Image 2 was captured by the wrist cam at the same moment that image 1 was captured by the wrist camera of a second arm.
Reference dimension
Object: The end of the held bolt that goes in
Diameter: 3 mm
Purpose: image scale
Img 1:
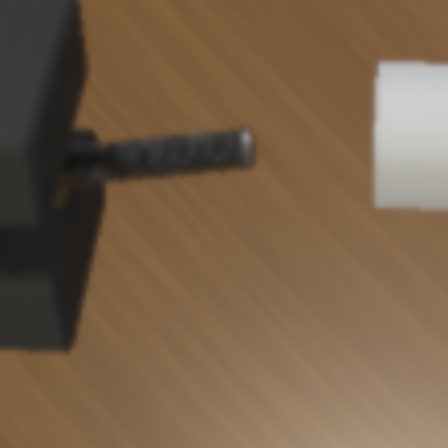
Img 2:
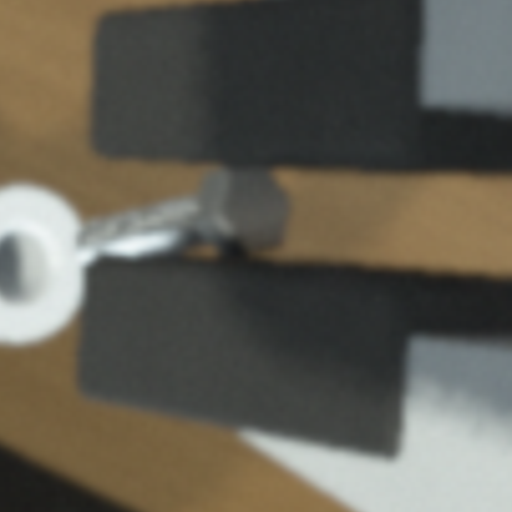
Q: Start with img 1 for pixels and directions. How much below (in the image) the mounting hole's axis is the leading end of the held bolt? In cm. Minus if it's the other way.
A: 0.1
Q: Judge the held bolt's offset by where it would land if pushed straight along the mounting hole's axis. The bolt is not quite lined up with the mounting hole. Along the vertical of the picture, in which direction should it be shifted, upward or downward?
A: Upward
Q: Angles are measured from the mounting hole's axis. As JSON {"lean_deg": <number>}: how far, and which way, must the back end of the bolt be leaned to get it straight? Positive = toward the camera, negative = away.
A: {"lean_deg": 6.7}
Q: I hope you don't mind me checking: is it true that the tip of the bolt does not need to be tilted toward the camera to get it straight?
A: Yes
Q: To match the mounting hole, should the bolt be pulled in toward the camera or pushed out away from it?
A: Pulled in
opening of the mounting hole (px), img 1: [376, 134]
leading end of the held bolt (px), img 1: [251, 147]
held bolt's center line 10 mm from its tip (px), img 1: [110, 162]
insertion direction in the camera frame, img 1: [1.00, 0.03, 0.05]
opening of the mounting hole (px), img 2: [22, 264]
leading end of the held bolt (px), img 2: [94, 247]
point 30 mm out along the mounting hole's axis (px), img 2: [326, 296]
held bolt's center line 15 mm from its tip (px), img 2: [246, 209]
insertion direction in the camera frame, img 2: [-0.50, -0.04, 0.87]
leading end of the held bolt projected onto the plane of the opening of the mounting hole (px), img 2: [22, 241]
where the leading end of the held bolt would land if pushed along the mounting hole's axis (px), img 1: [376, 151]
